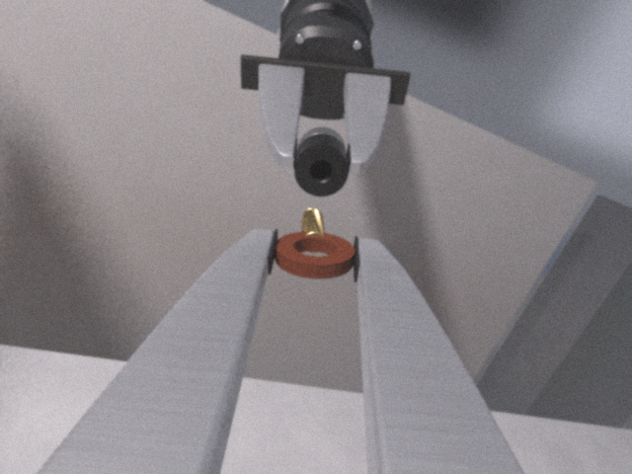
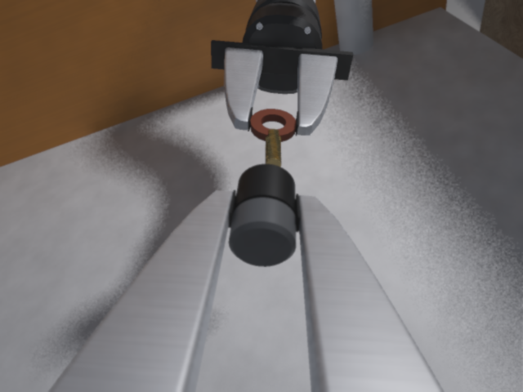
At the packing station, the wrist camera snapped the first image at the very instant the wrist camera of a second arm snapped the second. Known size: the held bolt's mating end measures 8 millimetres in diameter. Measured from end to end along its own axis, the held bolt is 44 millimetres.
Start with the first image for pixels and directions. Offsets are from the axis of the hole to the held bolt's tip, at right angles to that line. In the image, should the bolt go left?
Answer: No
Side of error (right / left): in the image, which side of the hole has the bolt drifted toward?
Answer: Left
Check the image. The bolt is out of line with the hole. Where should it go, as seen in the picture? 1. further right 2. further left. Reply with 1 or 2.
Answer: 1
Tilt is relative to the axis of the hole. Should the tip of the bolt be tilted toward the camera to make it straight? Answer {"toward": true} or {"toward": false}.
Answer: {"toward": true}
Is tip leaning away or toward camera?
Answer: away
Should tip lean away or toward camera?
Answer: toward
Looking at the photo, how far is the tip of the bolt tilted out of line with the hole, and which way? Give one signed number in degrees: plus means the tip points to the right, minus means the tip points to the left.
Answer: -2°
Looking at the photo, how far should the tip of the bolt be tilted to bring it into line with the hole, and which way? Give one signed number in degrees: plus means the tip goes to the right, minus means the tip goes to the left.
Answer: 2°
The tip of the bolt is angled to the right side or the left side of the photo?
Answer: It is angled to the left side.
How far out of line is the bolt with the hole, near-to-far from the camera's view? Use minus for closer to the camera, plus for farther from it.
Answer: +9.1 mm
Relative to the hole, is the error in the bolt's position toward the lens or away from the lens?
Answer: Away from the lens
